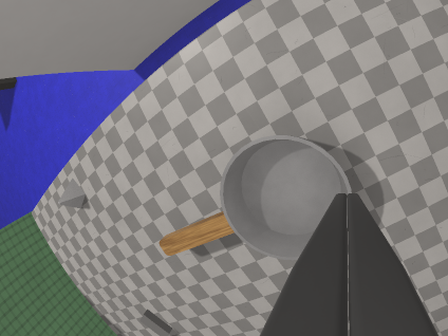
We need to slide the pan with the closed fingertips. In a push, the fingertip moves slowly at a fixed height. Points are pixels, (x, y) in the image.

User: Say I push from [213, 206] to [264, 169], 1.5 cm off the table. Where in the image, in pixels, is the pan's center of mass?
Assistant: [279, 197]

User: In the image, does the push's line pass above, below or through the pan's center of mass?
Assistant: Above it

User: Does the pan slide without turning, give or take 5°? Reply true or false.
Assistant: false
